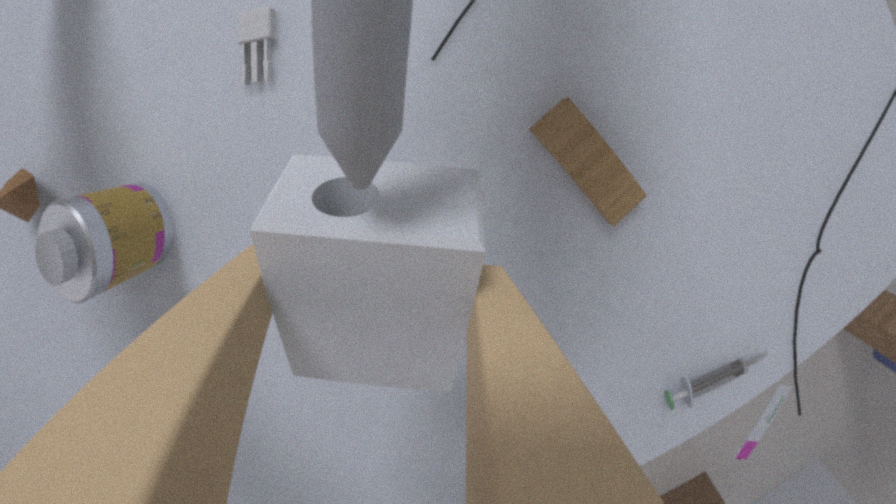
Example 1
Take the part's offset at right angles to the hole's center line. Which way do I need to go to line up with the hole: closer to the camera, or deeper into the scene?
Deeper into the scene.
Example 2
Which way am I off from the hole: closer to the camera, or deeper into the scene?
Closer to the camera.
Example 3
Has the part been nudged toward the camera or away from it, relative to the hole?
Toward it
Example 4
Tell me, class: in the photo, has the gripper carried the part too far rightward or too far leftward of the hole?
It has carried it too far rightward.
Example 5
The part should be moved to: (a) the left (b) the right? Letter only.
a
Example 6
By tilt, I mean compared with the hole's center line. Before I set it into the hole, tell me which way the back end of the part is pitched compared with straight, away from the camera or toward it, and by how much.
Toward the camera by 7°
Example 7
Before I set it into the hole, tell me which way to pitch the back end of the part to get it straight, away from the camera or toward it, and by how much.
Away from the camera by 7°
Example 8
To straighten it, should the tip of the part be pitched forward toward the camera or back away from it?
The tip should be pitched forward toward the camera.
